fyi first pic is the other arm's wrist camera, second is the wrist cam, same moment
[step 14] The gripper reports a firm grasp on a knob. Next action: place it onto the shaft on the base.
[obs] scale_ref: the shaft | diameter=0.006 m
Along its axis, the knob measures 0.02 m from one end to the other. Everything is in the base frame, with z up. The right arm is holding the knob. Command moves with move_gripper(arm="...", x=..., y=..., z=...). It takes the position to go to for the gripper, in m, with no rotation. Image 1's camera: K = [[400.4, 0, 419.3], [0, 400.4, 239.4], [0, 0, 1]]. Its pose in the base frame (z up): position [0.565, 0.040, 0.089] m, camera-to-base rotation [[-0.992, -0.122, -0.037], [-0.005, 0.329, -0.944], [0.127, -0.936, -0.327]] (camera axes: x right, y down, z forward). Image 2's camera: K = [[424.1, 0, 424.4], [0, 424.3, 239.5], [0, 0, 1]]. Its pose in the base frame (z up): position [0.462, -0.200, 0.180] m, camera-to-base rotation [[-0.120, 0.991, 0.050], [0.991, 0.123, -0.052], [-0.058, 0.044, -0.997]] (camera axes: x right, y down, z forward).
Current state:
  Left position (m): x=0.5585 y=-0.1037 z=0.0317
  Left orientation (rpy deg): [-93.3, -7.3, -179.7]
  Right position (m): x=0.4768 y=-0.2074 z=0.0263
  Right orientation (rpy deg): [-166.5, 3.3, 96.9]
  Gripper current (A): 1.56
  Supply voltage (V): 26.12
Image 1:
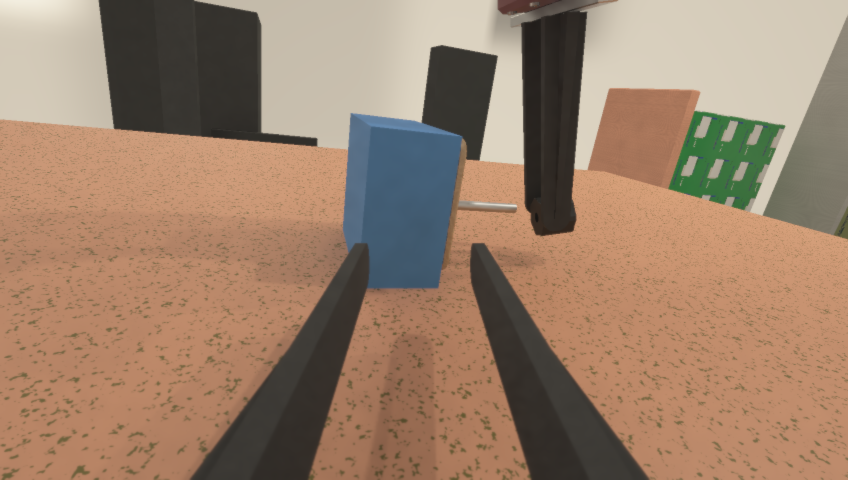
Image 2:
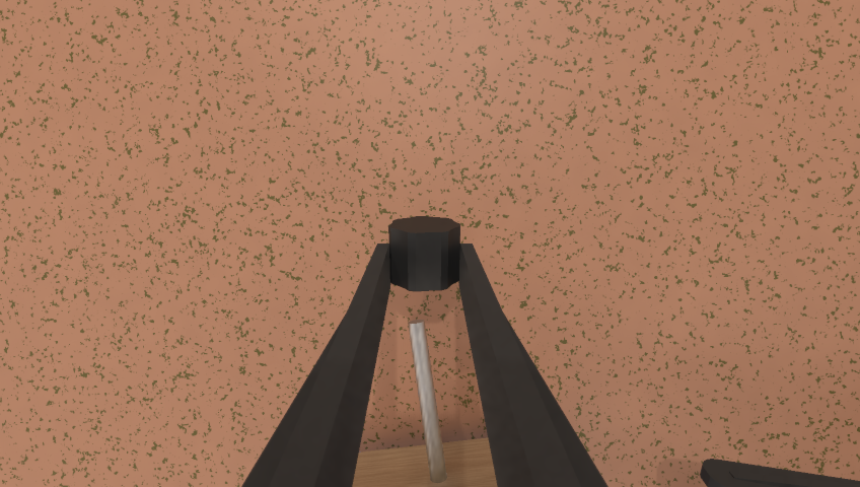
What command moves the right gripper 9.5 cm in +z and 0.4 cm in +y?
move_gripper(arm="right", x=0.4768, y=-0.2034, z=0.1213)
